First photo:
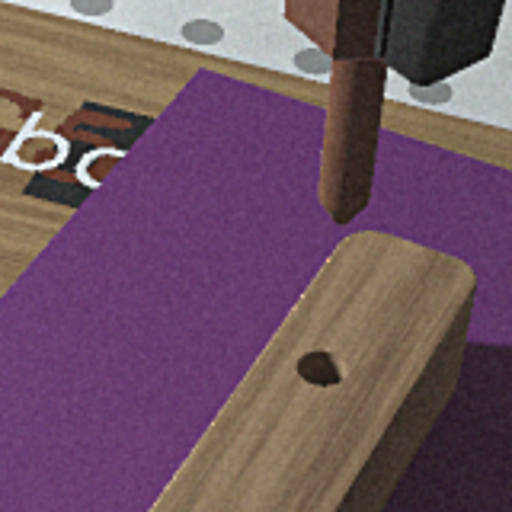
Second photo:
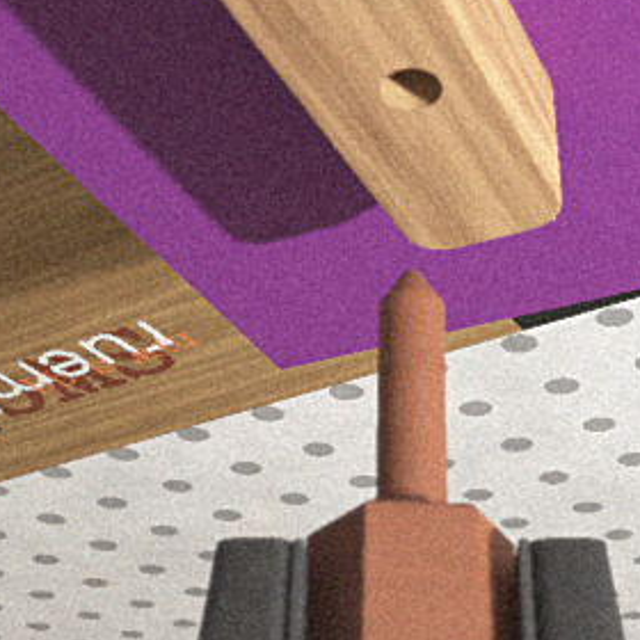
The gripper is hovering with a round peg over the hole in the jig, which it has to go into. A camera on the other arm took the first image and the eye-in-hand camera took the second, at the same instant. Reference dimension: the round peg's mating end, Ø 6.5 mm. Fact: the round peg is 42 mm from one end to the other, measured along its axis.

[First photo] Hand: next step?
It's lined up and straight, so slide it straight in.
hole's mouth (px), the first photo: (321, 368)
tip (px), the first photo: (340, 222)
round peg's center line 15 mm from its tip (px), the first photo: (353, 119)
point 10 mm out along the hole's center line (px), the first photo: (328, 311)
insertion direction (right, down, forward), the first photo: [-0.05, 0.59, 0.80]
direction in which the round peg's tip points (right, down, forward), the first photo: [-0.05, 0.59, 0.80]
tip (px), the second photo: (411, 273)
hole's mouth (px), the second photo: (411, 89)
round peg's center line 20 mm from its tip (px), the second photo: (411, 454)
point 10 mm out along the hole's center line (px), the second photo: (411, 159)
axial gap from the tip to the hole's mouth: 24.5 mm
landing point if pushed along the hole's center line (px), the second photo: (411, 90)
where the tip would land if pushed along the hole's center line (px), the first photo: (323, 367)
